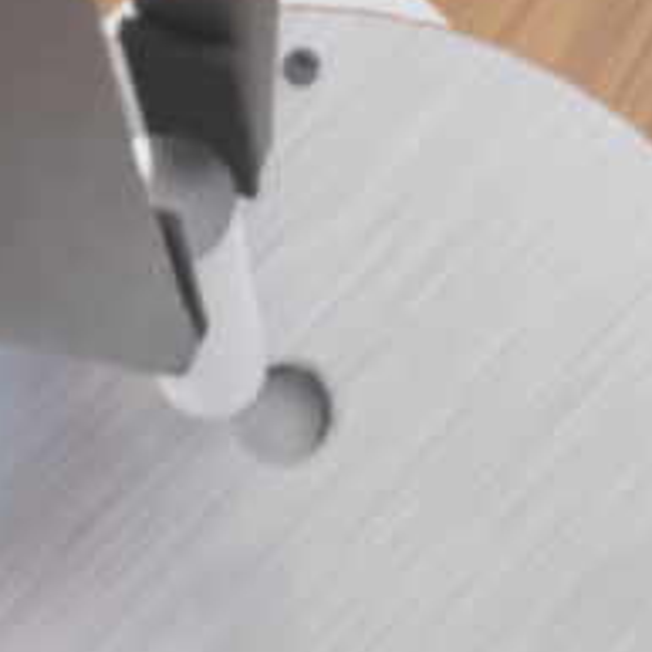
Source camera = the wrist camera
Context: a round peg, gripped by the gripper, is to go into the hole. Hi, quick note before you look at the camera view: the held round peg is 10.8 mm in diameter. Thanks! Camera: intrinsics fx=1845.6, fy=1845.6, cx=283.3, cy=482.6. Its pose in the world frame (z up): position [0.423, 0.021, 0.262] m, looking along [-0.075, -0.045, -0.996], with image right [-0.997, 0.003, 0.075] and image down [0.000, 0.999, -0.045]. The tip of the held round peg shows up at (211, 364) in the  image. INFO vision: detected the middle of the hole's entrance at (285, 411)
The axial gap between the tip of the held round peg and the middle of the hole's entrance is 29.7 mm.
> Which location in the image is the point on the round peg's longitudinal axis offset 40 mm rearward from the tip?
(169, 223)

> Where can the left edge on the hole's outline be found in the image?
(235, 410)

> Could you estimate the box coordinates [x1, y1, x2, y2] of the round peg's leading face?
[156, 311, 265, 417]

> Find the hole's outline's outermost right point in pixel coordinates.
(334, 411)

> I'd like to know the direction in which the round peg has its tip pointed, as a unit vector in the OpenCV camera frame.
[0.04, 0.21, 0.98]

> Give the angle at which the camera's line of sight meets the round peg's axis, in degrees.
16°

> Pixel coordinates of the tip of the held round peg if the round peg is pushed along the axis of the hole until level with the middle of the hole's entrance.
(201, 392)

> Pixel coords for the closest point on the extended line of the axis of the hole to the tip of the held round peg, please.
(307, 385)

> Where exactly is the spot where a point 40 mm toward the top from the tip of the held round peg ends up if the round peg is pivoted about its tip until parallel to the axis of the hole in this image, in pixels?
(229, 306)

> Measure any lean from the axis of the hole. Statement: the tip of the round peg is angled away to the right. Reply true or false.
true

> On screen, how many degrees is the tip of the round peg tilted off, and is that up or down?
9°, down

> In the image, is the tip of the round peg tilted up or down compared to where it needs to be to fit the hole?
down

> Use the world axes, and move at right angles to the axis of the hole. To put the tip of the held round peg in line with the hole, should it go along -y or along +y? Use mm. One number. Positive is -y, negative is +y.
-2

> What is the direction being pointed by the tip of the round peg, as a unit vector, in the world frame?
[-0.11, 0.16, -0.98]

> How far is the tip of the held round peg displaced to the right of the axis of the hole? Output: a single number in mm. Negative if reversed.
-10

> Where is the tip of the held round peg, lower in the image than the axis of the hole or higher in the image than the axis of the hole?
higher

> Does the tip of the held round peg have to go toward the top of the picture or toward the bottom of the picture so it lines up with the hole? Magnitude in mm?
down, 2 mm

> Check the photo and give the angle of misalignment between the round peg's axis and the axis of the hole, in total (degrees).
11°
